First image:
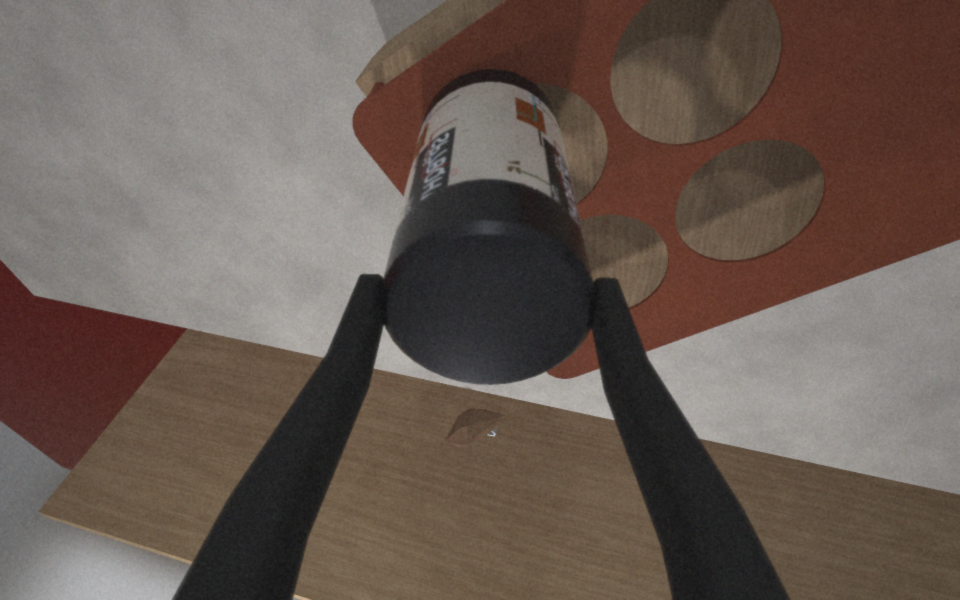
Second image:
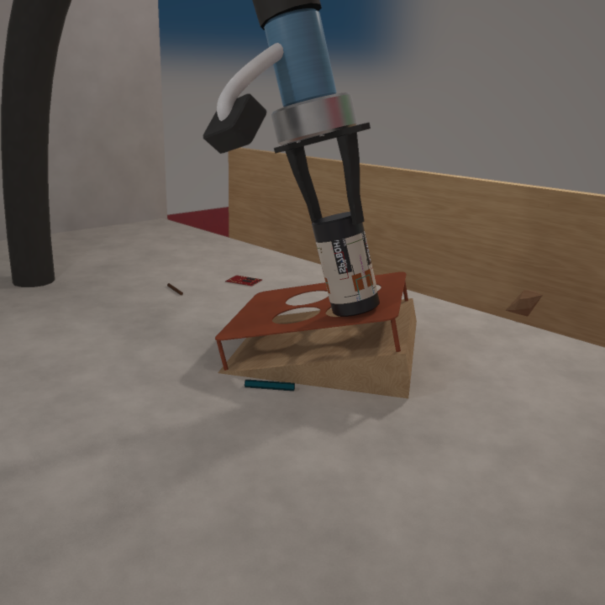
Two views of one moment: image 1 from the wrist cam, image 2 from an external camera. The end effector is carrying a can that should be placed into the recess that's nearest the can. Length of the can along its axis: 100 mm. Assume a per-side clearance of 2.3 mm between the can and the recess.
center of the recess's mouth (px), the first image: (534, 157)
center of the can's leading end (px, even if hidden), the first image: (490, 138)
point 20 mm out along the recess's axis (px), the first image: (534, 181)
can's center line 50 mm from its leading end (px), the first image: (489, 207)
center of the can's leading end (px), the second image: (356, 308)
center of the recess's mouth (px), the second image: (350, 307)
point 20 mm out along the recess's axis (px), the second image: (347, 290)
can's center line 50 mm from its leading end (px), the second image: (346, 263)
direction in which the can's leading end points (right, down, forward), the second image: [0.23, 0.94, 0.24]
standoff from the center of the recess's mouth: 3.0 mm
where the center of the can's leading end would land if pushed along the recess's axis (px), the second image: (356, 311)
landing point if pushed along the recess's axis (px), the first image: (491, 134)
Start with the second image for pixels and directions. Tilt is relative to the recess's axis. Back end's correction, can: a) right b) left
a
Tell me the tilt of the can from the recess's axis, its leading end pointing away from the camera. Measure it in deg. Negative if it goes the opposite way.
-2
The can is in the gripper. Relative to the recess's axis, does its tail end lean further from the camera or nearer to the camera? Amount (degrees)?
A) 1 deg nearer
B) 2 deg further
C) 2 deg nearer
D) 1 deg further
B
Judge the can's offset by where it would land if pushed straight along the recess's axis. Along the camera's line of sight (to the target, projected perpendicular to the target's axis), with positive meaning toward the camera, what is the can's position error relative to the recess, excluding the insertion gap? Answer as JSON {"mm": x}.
{"mm": 17.8}
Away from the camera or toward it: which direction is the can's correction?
Away from the camera.
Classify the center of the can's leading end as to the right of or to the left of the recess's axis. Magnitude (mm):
right, 6.1 mm
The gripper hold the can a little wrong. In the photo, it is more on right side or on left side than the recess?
Right side
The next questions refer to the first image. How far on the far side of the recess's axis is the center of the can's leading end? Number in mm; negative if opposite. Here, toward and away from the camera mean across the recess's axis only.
-8.3
